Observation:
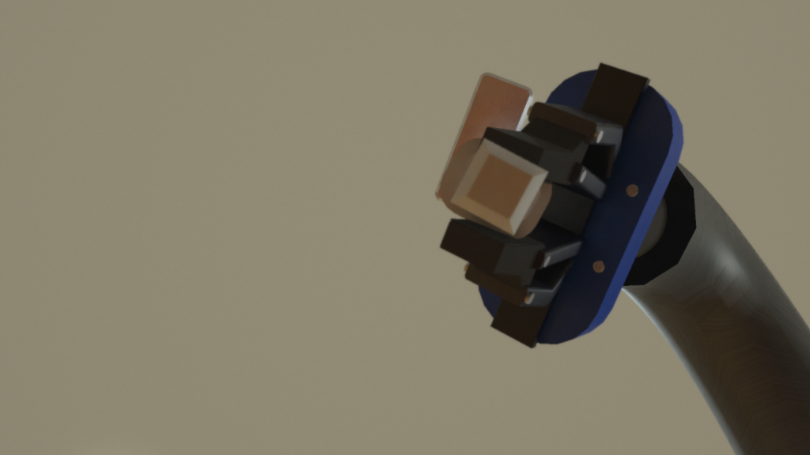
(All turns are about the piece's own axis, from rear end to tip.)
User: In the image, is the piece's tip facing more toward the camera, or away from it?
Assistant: toward
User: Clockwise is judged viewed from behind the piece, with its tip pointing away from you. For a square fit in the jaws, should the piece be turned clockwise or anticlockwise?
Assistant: clockwise
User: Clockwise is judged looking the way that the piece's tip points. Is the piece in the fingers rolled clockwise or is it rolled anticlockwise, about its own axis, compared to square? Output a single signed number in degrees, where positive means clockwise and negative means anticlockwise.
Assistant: -7
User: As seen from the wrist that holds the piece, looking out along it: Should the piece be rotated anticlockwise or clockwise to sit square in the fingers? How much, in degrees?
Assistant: clockwise, 7°
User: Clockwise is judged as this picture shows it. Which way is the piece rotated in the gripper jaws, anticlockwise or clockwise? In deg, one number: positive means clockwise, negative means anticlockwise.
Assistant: +7
